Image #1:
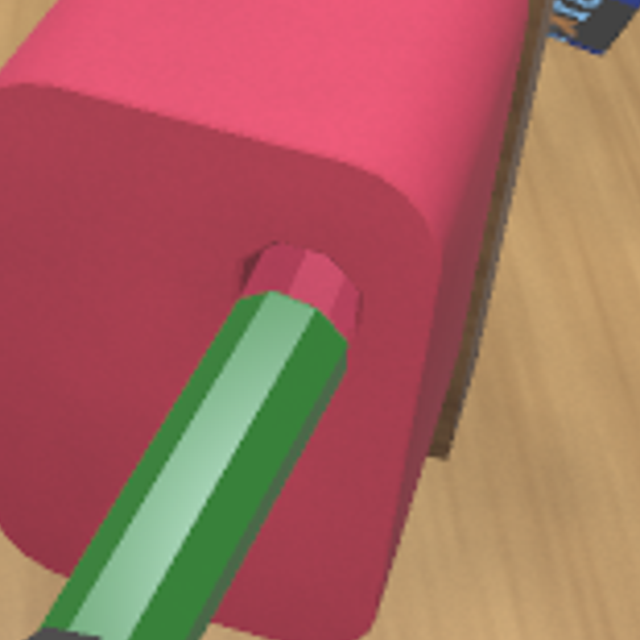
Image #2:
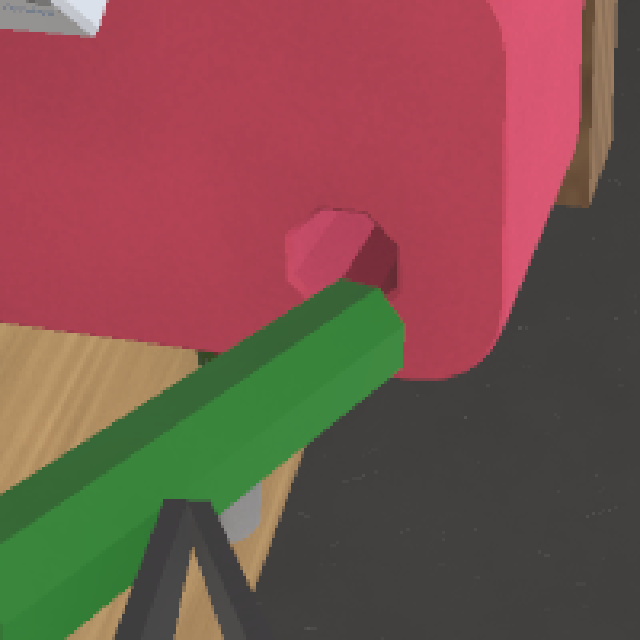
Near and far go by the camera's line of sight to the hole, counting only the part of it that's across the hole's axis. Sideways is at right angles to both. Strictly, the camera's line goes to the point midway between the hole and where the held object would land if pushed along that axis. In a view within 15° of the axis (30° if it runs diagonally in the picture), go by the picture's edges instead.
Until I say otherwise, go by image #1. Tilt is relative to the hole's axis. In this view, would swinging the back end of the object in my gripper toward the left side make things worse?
Yes

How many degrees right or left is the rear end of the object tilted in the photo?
6° left.

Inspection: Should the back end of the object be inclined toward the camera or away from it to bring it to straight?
The back end should be inclined 14° toward the camera.

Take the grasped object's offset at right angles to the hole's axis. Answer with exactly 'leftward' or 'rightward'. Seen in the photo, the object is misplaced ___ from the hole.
rightward

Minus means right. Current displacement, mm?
-1.0 mm

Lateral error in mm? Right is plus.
1.0 mm

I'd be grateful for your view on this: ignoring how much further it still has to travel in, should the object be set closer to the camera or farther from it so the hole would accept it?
farther

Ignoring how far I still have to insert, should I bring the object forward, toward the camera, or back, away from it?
I should bring it back.
